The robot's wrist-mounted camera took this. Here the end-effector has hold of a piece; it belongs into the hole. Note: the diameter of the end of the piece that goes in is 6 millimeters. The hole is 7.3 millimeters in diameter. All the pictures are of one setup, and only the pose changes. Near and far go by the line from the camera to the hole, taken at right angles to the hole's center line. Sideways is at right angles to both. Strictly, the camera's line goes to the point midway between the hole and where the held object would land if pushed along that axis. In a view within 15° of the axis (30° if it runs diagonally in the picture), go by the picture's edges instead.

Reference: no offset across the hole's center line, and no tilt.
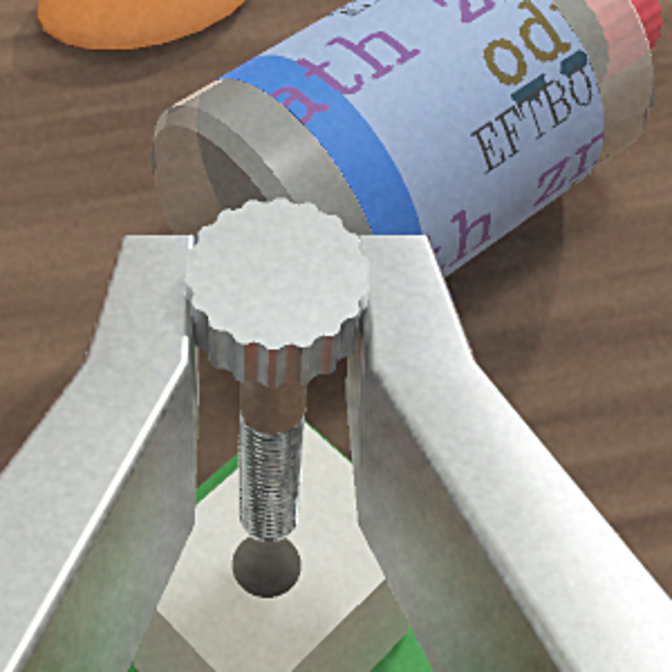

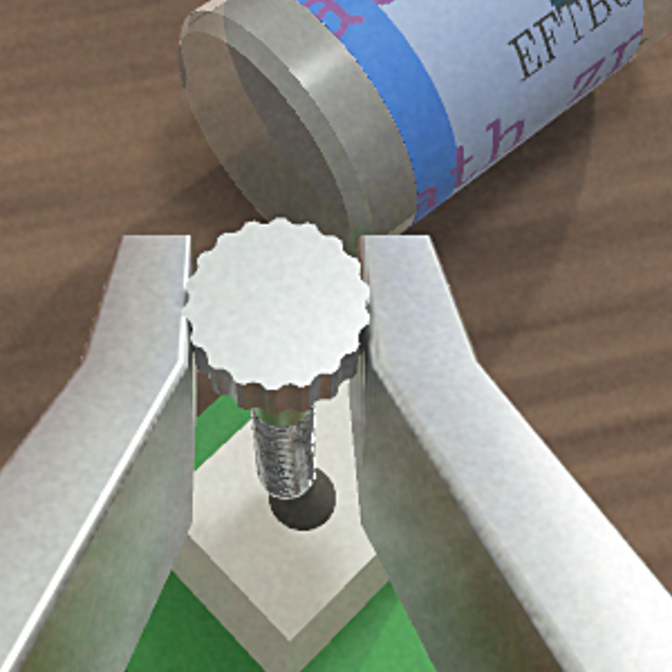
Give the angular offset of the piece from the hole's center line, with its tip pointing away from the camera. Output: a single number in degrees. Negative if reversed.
0
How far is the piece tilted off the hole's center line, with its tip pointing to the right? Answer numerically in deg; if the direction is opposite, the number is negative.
+3
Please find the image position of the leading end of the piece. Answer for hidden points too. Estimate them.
(286, 471)
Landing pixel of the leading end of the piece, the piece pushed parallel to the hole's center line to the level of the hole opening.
(283, 500)

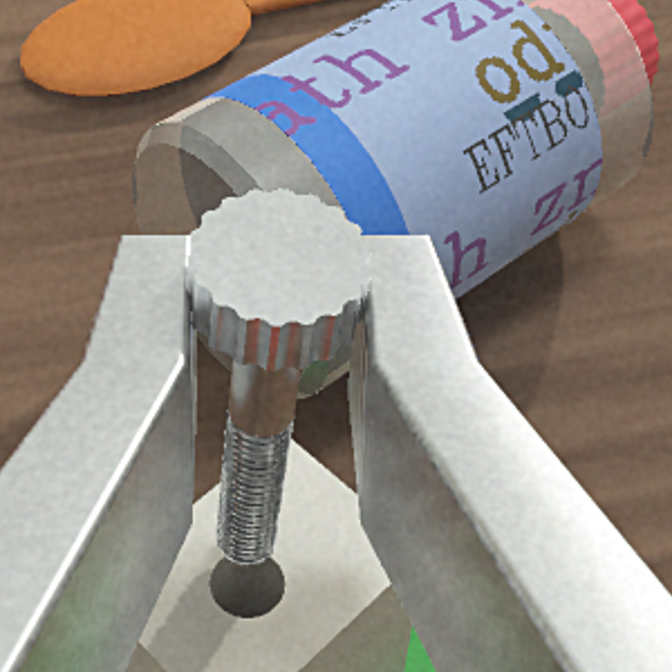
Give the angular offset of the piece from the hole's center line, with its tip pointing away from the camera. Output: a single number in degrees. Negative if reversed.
0
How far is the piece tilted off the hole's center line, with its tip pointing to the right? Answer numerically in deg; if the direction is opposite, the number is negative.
-3
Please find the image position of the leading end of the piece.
(245, 540)
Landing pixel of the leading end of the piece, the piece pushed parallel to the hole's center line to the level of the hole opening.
(245, 552)

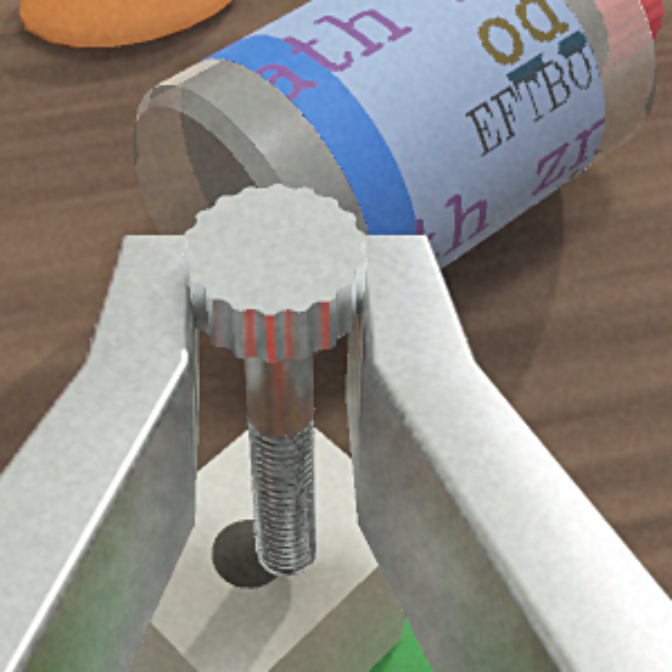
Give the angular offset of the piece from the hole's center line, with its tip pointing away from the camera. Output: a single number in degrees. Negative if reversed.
-6
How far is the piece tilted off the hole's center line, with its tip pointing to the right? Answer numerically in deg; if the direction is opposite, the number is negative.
+3
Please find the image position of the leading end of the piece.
(286, 551)
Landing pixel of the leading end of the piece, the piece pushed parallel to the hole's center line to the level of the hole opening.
(285, 560)

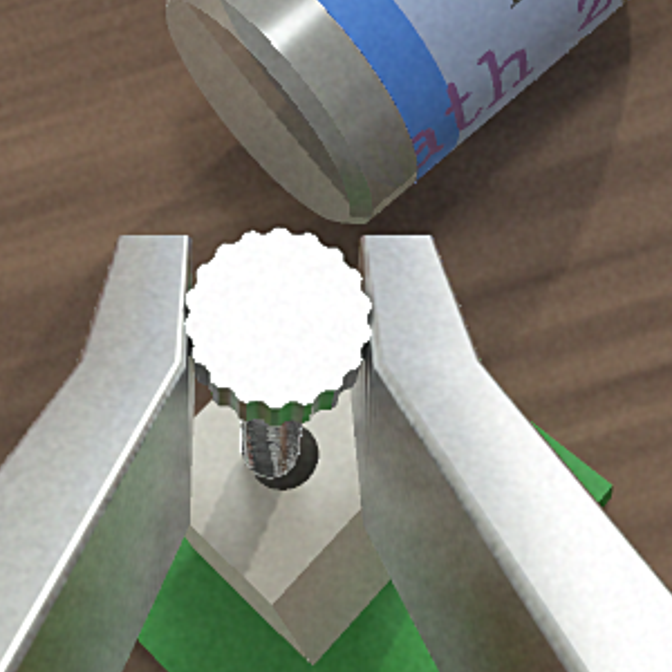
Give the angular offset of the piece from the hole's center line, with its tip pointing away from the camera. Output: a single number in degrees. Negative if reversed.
+10
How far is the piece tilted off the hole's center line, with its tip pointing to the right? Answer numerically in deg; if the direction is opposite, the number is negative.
-7
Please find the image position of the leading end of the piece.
(269, 450)
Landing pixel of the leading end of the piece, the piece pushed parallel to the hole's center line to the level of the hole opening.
(271, 453)

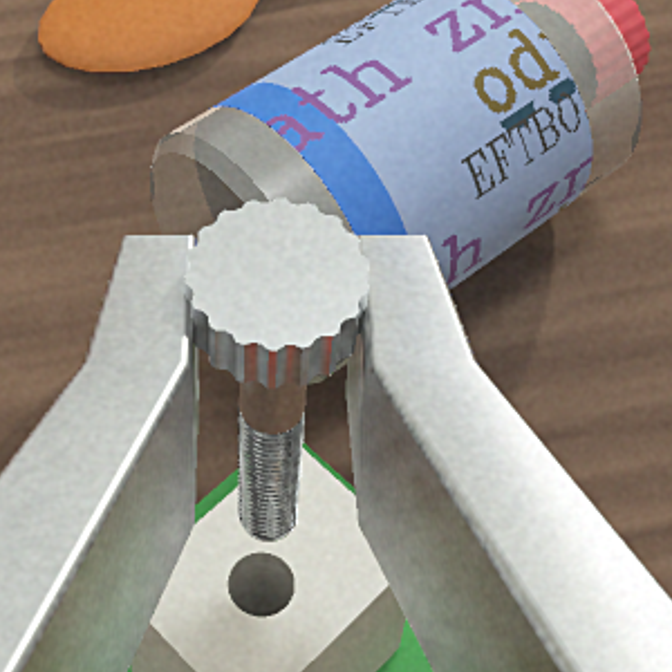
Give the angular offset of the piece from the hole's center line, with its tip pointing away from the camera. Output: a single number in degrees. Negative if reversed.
0
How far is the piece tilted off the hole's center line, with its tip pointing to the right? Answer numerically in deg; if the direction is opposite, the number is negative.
0
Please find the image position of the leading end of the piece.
(267, 515)
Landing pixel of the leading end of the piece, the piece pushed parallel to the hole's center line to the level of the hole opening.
(265, 587)

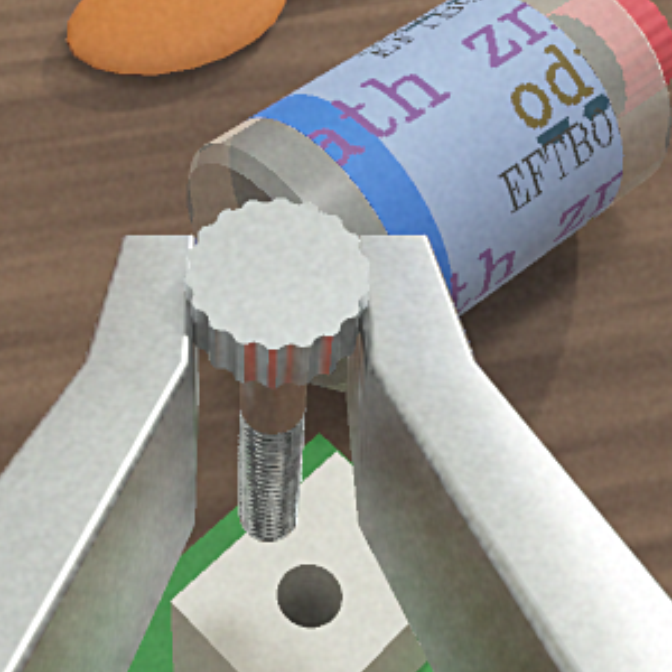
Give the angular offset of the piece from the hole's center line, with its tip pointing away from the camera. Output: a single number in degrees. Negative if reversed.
-1
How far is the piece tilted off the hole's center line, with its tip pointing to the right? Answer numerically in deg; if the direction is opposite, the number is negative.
+1
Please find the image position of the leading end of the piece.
(268, 516)
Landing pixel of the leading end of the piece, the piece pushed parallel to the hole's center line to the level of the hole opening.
(261, 599)

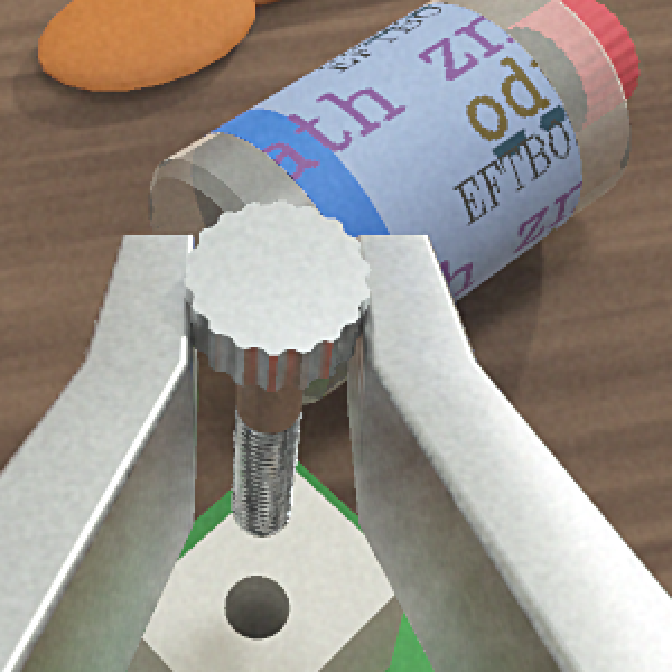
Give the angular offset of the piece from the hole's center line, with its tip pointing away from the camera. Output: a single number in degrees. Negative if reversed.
+1
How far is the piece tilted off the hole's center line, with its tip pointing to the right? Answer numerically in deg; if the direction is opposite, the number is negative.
-1
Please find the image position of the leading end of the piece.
(261, 510)
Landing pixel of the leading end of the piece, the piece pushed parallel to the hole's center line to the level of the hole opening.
(257, 603)
